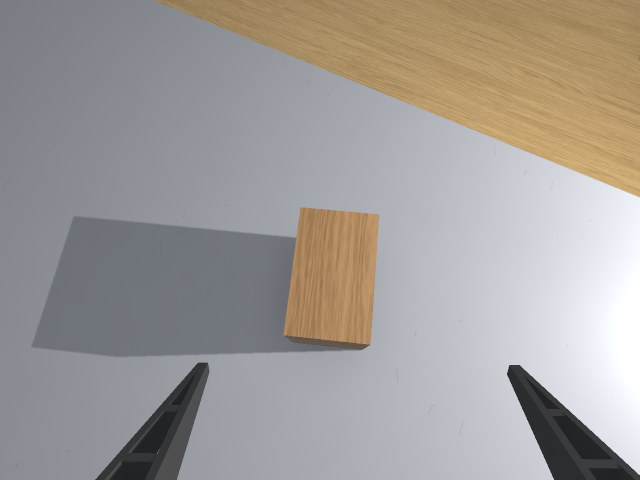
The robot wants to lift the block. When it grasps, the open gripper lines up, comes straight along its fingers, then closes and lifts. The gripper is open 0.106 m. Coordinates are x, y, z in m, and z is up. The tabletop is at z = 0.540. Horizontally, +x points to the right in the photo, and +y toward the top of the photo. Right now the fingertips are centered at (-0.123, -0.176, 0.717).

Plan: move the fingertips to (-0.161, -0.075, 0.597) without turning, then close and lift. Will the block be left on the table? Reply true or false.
true

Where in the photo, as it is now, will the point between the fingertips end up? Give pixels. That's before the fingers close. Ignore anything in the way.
(289, 222)

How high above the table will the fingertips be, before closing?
0.057 m
